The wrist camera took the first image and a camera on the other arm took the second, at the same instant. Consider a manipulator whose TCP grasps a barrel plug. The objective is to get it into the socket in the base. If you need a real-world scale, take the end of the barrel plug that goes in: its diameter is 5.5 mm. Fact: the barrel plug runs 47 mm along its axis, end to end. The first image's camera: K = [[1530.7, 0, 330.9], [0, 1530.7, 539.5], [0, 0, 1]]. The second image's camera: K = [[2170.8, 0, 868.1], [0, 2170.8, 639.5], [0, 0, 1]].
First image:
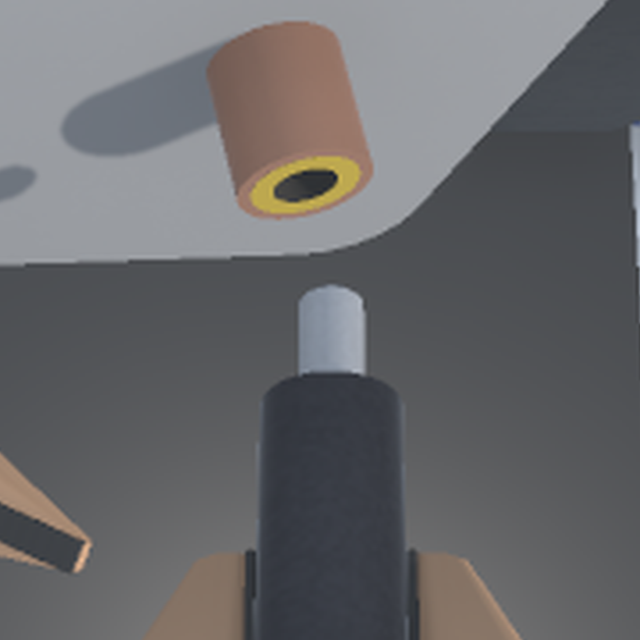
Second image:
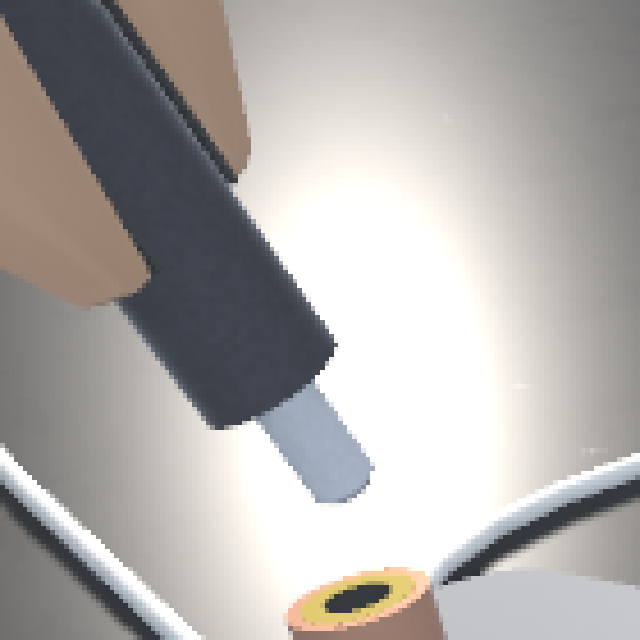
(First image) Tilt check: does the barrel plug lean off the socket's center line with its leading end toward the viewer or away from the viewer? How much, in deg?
away, 14 degrees
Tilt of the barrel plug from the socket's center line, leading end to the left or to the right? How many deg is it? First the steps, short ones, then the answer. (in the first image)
Leading end at [331, 297]
20 mm back along its center line: [331, 506]
If it were straight, that would be at [388, 517]
The difference has a component of 51.8 px to the left
At about 12.28 px/mm, that's 51.8 / 12.28 = 4.2 mm
Its tail end leans asin(4.2 / 20) = 12° that way, so its leading end points to the right
Answer: right, 12 degrees
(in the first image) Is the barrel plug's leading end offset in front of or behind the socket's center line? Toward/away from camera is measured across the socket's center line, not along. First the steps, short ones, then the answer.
The first image: leading end at [331, 297], socket at [305, 185]
The second image: leading end at [350, 490], socket at [357, 598]
Let g be the gap along the axis, d the offset away from the first image's camera, and s the offset to the right in the first image
s ≈ -0.3 mm
In the first image it looks 9.6 mm out along the axis: 0.9 g + 0.44 d = 9.6
In the second image it looks 2.0 mm across the axis (right is positive): 0.88 d + 0.48 s = 2.0
Solving: g = 9.5 mm, d = 2.4 mm
Answer: behind
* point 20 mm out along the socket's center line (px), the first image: [362, 401]
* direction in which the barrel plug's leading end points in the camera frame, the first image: [0.00, -0.90, 0.43]
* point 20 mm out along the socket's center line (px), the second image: [286, 369]
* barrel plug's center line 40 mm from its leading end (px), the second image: [33, 54]
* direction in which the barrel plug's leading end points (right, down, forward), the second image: [0.43, 0.73, 0.52]
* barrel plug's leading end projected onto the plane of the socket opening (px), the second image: [383, 596]
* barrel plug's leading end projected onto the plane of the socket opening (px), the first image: [305, 198]
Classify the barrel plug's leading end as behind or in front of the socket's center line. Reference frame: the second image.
in front
